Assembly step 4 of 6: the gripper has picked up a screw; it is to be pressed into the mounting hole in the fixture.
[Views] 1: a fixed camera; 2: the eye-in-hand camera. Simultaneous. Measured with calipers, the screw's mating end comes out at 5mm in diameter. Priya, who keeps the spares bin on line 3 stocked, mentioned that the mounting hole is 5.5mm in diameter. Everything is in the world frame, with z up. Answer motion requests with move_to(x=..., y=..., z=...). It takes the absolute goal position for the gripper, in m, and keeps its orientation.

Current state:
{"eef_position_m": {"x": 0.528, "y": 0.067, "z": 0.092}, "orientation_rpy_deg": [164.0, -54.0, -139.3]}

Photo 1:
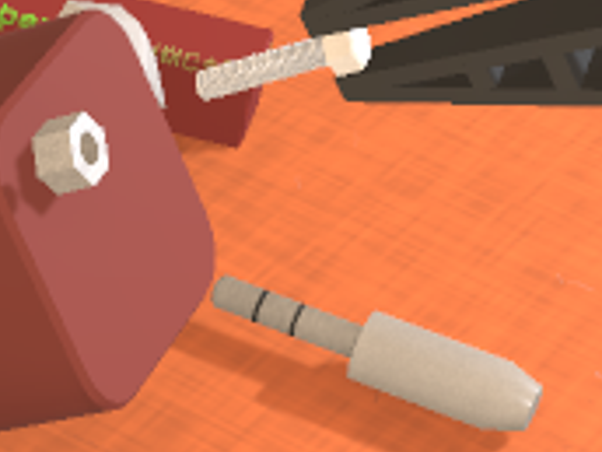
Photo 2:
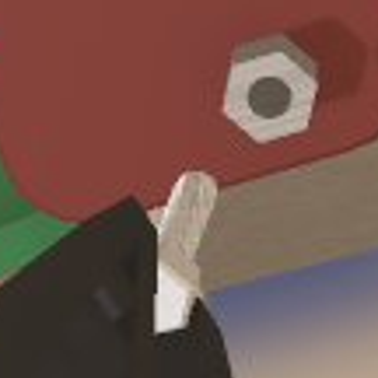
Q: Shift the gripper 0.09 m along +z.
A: move_to(x=0.528, y=0.067, z=0.182)
